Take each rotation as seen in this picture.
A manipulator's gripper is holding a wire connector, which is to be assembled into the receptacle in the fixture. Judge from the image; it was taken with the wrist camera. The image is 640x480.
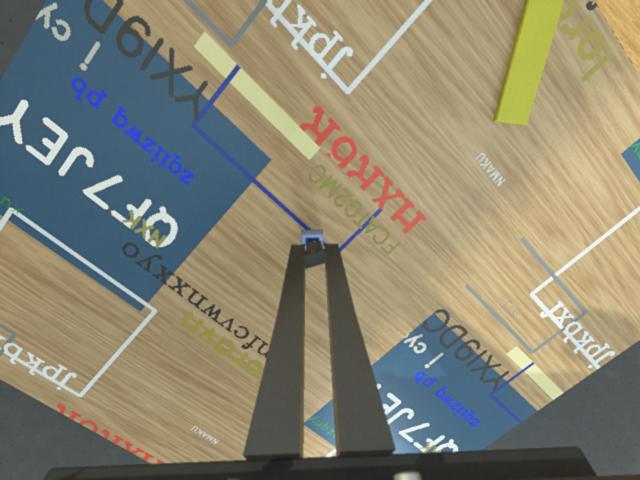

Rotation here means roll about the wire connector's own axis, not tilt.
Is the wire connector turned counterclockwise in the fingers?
yes
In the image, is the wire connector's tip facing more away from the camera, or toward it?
away
